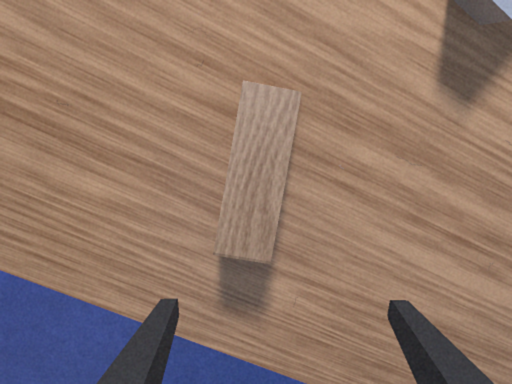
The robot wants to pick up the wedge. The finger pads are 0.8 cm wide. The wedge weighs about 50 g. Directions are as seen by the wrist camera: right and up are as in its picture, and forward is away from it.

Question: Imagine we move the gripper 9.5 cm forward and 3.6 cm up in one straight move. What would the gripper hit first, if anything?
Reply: Nothing

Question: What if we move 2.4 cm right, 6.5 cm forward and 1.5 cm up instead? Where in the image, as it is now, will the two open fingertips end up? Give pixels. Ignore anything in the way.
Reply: (252, 236) and (386, 236)

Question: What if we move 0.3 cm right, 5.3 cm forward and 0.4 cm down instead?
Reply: (209, 278) and (353, 279)

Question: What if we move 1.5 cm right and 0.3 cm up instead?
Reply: (223, 298) and (433, 299)

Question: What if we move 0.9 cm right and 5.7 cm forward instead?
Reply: (222, 268) and (362, 268)

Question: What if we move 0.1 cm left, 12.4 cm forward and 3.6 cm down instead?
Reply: (217, 298) and (317, 298)

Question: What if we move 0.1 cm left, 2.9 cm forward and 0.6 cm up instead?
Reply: (192, 268) and (360, 269)
